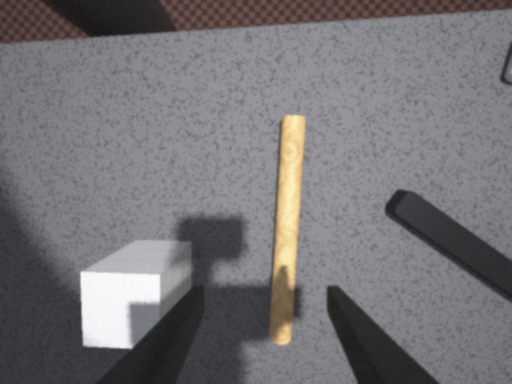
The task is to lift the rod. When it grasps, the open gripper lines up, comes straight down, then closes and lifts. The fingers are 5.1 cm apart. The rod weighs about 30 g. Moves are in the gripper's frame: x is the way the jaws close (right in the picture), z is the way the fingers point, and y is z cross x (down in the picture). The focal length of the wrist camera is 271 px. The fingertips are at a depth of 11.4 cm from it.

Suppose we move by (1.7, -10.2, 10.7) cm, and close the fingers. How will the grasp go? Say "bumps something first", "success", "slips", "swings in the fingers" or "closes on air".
closes on air

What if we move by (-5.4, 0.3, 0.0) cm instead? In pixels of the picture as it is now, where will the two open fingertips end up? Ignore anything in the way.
(80, 305) and (198, 305)

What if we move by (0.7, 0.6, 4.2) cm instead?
(232, 273) and (320, 273)

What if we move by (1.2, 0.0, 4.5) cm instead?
(241, 261) and (329, 260)

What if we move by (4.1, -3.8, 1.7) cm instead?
(296, 202) and (408, 201)
